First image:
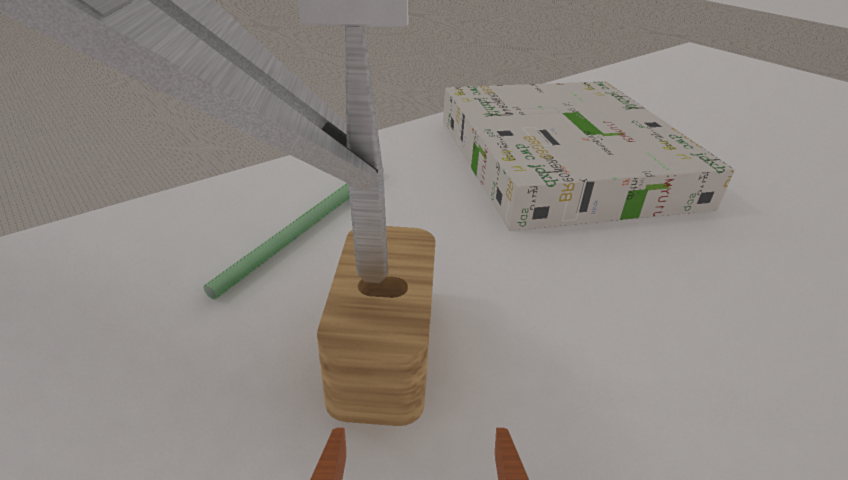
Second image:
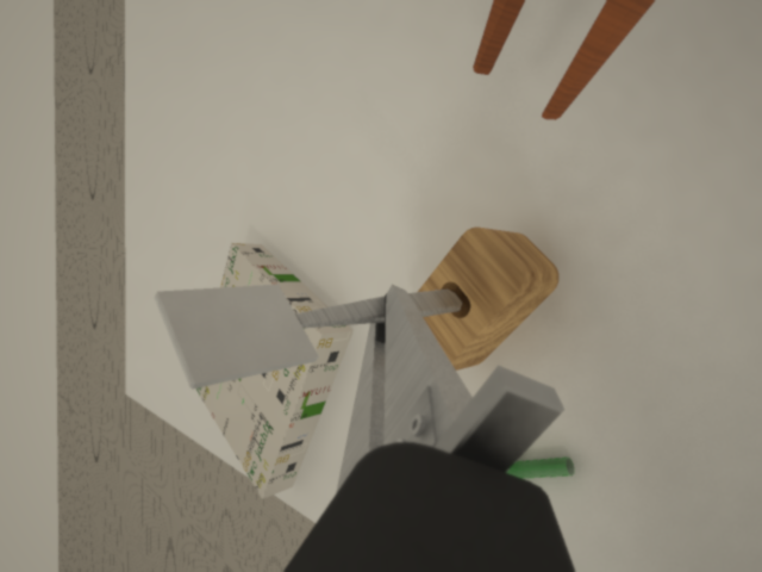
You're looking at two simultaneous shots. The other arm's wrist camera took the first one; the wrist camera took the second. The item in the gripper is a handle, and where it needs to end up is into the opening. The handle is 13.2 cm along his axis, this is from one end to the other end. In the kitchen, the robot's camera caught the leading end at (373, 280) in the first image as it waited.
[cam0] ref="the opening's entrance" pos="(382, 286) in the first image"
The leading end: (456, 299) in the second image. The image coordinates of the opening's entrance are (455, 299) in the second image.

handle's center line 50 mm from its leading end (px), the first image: (364, 161)

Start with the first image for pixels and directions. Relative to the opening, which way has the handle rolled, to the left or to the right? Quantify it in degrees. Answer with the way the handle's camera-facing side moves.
left, 3°

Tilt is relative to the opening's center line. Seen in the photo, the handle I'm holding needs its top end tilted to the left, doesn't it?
No

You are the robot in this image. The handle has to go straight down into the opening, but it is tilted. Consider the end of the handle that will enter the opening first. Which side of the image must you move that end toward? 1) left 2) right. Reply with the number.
1

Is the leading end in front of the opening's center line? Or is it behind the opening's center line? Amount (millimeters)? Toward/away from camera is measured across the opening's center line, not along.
in front, 3.5 mm

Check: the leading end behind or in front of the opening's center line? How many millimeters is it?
in front, 3.5 mm
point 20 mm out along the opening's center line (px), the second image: (429, 301)

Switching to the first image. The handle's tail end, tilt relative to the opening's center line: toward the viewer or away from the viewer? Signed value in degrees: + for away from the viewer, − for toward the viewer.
+1

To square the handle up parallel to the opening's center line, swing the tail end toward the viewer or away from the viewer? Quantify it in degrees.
toward, 1°
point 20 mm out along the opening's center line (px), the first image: (382, 245)
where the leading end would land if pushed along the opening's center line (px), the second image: (463, 299)

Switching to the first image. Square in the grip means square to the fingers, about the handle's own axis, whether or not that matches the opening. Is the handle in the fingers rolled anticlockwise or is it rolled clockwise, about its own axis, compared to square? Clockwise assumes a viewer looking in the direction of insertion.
clockwise
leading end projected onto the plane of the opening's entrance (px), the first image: (373, 292)
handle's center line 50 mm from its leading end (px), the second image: (385, 309)

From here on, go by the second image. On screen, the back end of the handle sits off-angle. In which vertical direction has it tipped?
Down

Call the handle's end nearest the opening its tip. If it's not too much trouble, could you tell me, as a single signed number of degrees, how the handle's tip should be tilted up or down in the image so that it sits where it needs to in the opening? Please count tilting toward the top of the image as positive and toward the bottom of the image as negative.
-2°
